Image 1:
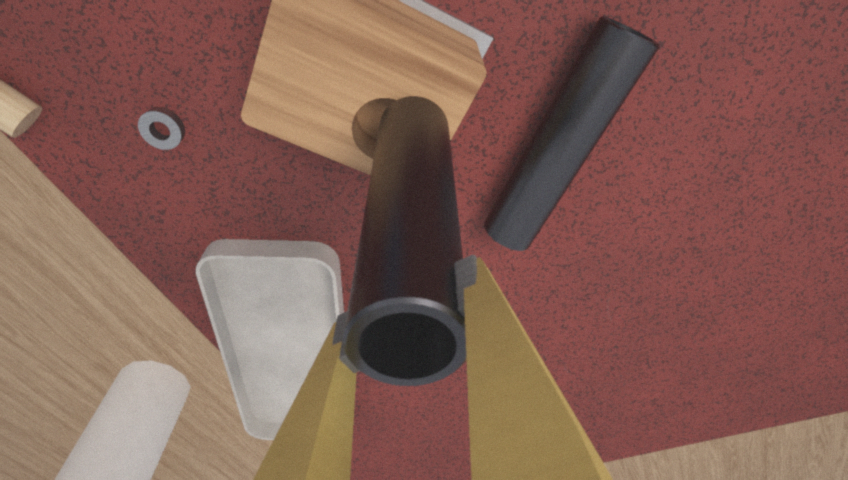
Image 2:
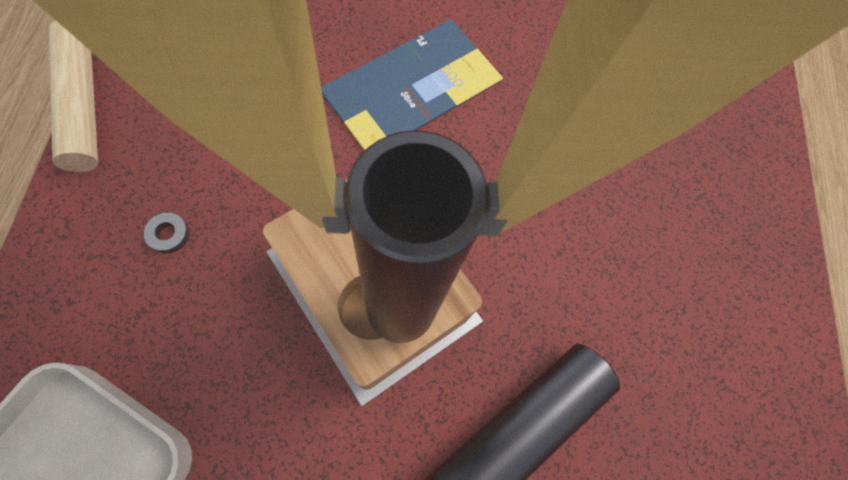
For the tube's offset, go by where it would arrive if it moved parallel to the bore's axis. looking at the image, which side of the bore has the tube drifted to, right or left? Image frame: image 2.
right
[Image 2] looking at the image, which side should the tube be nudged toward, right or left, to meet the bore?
left
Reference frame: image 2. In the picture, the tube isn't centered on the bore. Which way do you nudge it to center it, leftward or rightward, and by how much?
Leftward, 14.4 mm
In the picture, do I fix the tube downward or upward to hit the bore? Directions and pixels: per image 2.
Fix it upward in the picture.
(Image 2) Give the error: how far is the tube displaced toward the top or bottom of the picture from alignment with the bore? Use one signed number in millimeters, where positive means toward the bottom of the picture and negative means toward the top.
+3.0 mm
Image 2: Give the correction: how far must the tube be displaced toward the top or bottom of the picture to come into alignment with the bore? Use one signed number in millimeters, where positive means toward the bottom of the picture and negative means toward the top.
-3.0 mm
